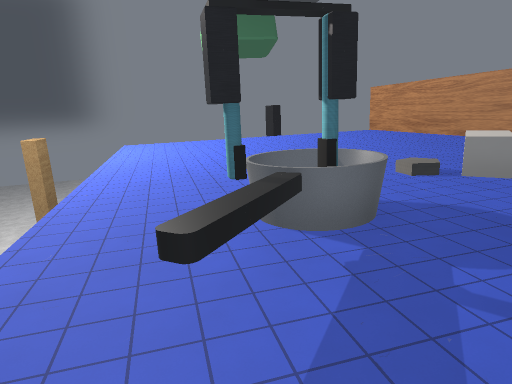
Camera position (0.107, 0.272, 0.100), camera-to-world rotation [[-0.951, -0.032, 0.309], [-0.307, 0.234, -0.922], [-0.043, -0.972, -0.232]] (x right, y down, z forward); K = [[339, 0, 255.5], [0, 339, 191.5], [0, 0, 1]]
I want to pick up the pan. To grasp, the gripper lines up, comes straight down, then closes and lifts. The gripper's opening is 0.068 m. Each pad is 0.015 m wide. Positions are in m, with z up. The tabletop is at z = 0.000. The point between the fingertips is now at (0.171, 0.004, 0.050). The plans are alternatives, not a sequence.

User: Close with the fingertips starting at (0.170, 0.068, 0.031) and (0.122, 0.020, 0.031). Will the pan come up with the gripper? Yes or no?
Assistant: No

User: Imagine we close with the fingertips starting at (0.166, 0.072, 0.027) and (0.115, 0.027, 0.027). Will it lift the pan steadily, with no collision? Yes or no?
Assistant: No

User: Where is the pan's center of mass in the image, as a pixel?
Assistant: (310, 192)
